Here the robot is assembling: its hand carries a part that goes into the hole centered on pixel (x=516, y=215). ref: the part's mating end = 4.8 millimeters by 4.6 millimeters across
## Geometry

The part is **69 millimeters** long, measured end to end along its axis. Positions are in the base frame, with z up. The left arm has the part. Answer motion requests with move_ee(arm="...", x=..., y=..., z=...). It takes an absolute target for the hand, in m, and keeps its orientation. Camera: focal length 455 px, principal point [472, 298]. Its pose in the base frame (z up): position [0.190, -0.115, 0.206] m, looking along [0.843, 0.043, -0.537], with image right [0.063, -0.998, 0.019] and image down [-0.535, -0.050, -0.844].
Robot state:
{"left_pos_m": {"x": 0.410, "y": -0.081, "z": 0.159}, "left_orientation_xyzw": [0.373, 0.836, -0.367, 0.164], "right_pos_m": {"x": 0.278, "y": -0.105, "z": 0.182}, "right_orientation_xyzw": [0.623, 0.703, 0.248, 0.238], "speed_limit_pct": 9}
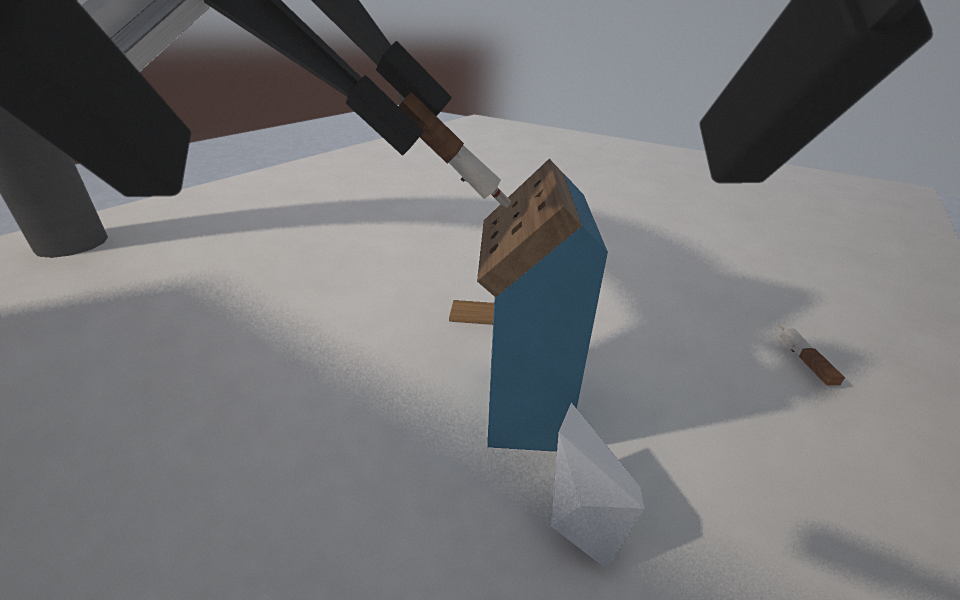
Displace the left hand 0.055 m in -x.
move_ee(arm="left", x=0.355, y=-0.081, z=0.159)
